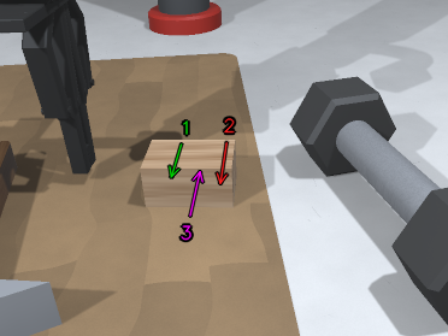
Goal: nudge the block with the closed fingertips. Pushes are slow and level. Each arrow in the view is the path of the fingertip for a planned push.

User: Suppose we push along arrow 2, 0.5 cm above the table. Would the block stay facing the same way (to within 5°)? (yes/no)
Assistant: no
